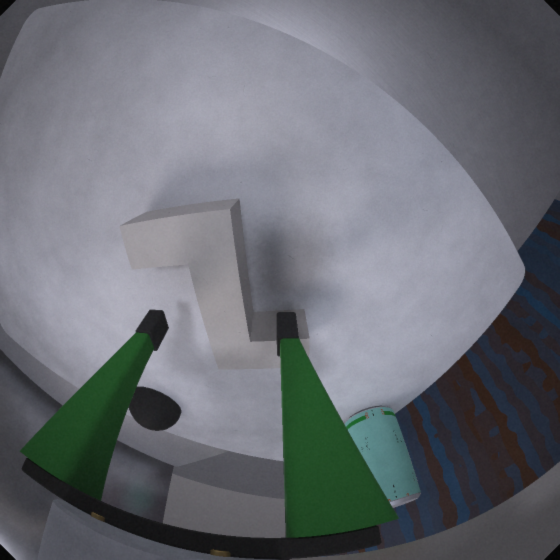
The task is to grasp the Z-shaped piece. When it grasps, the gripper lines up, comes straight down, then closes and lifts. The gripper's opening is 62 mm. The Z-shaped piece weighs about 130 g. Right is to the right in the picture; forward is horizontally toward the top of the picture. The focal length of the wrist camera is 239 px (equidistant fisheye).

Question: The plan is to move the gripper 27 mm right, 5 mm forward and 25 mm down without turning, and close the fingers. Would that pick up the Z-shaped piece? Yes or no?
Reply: No
